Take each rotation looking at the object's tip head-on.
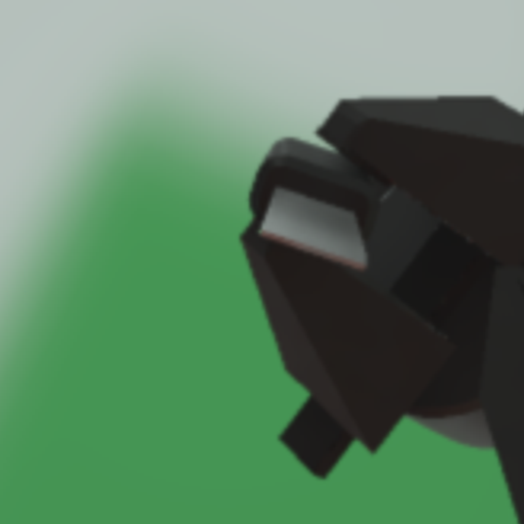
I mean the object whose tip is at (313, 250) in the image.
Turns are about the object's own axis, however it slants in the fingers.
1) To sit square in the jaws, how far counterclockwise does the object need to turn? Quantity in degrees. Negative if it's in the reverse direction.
-17.5
